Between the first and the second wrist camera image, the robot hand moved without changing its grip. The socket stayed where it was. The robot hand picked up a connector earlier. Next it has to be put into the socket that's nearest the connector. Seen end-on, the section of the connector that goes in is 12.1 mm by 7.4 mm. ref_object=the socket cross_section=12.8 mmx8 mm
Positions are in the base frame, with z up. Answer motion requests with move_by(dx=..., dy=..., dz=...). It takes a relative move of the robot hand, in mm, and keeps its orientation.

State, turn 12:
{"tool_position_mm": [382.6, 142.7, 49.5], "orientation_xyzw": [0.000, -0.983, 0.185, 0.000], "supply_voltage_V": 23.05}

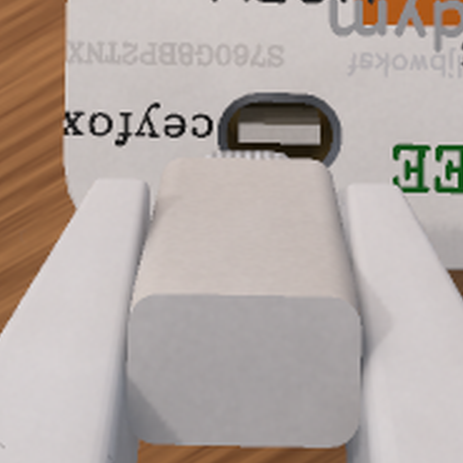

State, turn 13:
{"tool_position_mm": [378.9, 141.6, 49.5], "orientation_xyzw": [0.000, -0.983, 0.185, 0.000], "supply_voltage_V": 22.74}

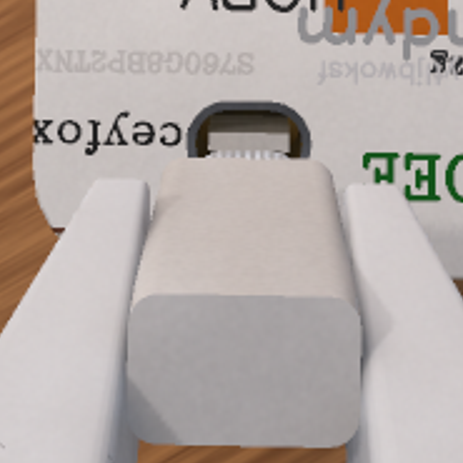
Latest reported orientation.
[0.000, -0.983, 0.185, 0.000]
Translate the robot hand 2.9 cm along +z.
move_by(dx=0.0, dy=0.0, dz=29.0)
